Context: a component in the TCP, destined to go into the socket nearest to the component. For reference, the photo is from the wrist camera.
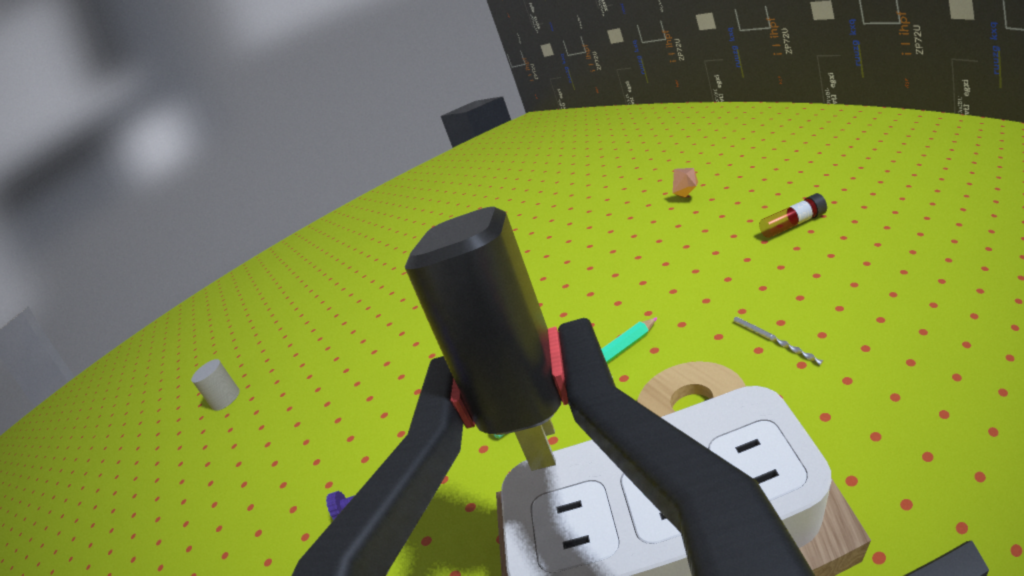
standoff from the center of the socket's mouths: 26 mm
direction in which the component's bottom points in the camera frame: [0.33, 0.89, 0.33]
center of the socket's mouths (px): (572, 524)

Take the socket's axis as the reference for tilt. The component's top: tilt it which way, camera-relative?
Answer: Toward the camera.

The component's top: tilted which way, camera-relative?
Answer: Away from the camera.
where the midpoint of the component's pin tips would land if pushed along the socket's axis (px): (569, 507)

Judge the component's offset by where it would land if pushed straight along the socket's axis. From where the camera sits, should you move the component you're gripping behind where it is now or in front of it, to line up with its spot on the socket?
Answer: In front
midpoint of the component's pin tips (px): (544, 450)
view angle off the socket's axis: 35 deg
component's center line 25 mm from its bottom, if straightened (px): (513, 379)
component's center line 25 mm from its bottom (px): (511, 371)

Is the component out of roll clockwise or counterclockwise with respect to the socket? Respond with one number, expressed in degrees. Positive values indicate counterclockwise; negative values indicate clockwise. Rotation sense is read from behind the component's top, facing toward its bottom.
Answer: -4

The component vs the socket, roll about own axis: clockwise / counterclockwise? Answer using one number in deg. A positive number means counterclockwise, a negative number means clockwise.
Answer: -4

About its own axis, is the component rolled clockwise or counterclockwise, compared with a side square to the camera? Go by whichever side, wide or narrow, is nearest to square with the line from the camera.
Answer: clockwise
